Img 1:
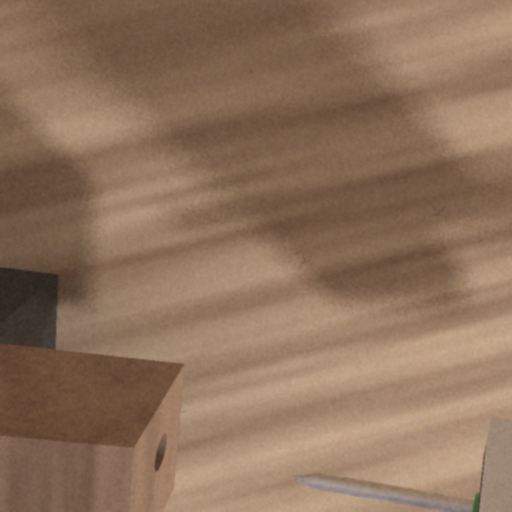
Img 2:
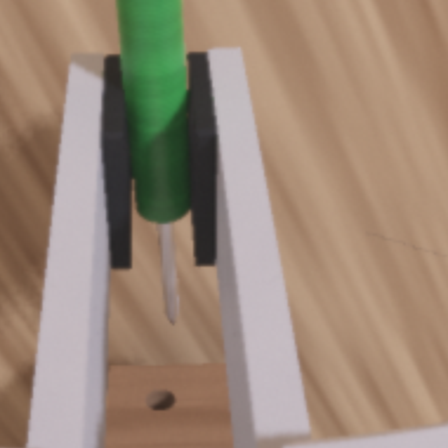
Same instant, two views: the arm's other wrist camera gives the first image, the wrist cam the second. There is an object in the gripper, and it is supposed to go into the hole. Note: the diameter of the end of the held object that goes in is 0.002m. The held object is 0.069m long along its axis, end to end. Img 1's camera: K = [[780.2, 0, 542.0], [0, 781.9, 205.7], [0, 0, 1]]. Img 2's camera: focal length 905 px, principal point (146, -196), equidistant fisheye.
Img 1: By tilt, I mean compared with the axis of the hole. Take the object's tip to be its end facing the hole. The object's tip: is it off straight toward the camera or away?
Away, by 9°.

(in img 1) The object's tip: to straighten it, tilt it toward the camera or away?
Toward, by 9°.

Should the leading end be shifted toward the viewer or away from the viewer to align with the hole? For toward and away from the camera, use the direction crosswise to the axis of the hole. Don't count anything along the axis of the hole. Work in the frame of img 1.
Toward

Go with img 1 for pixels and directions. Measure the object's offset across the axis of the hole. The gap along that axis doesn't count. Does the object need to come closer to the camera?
Yes.

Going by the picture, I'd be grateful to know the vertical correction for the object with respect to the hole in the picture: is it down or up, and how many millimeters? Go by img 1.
Up, 1.4 mm

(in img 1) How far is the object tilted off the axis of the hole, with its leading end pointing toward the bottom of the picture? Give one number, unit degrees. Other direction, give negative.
-5

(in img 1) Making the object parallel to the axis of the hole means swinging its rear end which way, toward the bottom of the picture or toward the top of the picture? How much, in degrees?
5° up
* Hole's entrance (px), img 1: (160, 452)
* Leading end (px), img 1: (292, 476)
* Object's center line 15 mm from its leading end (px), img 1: (416, 498)
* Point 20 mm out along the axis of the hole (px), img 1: (338, 468)
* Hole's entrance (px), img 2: (160, 400)
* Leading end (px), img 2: (172, 324)
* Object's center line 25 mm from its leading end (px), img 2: (163, 195)
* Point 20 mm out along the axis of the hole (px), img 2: (156, 298)
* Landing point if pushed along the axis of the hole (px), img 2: (174, 397)
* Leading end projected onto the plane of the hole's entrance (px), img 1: (160, 465)

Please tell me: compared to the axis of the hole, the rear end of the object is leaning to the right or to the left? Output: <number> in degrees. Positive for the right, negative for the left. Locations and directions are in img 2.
-2

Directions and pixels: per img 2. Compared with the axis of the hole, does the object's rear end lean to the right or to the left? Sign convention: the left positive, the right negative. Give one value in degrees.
2
